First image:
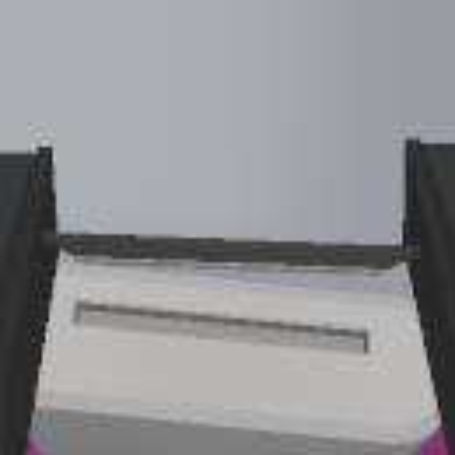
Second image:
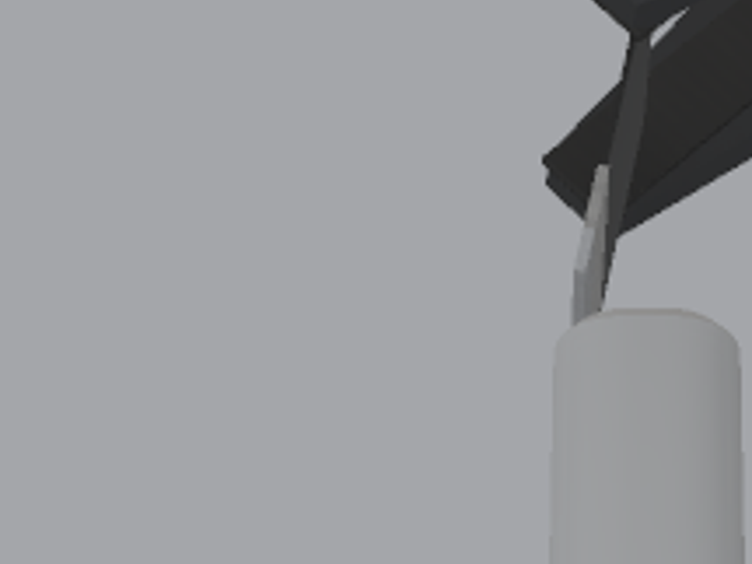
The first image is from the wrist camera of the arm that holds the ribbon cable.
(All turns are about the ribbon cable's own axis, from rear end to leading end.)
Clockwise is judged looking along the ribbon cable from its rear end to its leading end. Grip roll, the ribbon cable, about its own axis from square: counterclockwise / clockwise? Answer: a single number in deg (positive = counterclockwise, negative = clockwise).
-3

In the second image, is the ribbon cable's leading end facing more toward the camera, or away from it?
Toward
